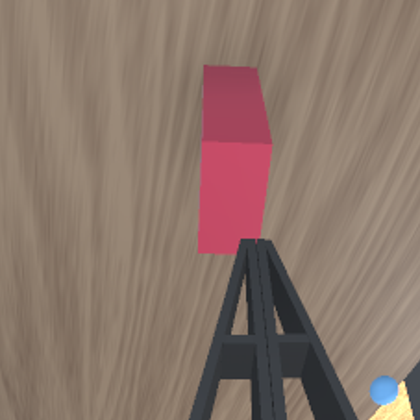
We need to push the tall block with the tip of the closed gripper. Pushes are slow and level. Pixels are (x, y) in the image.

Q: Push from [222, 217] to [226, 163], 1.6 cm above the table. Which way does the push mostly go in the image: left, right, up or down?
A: up

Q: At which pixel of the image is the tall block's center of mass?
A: [229, 153]

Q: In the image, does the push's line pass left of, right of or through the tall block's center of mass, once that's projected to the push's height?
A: Through it

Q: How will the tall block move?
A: It slides along with almost no turn.
